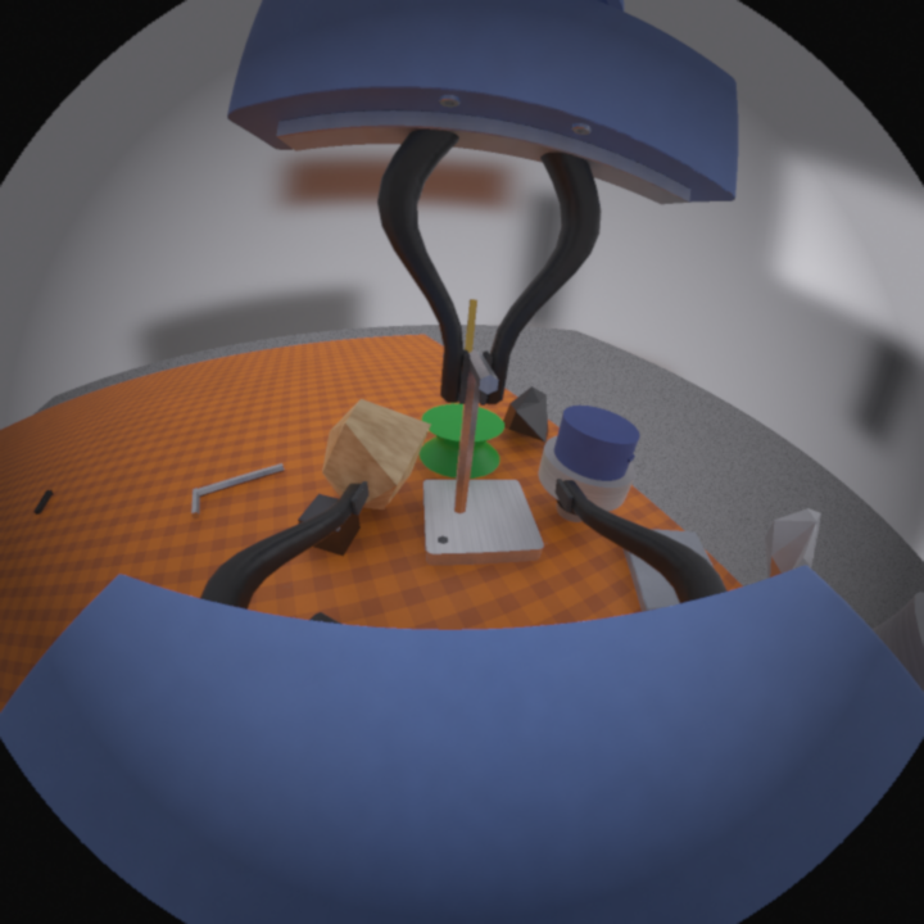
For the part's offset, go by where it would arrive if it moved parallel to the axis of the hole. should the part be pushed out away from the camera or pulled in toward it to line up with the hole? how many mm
pushed out away from the camera, 3.0 mm
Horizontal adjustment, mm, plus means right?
-6.0 mm
